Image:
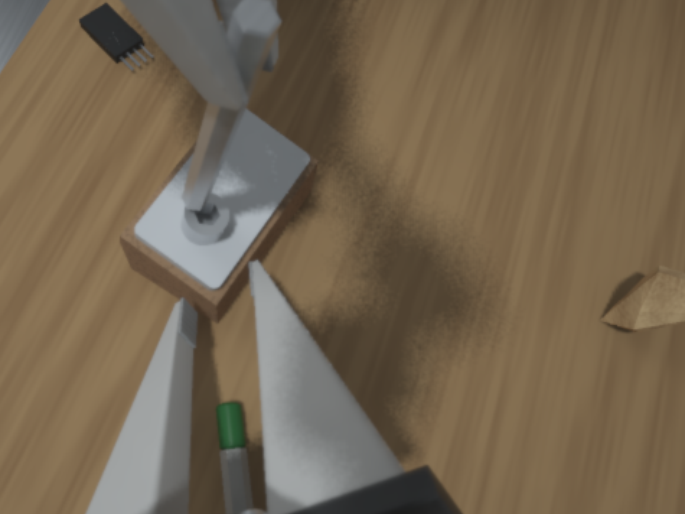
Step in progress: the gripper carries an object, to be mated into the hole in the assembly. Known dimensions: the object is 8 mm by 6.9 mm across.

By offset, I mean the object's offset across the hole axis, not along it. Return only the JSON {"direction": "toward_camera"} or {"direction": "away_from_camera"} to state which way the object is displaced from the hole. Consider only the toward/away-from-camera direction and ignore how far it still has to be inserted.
{"direction": "away_from_camera"}
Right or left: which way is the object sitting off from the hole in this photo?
left
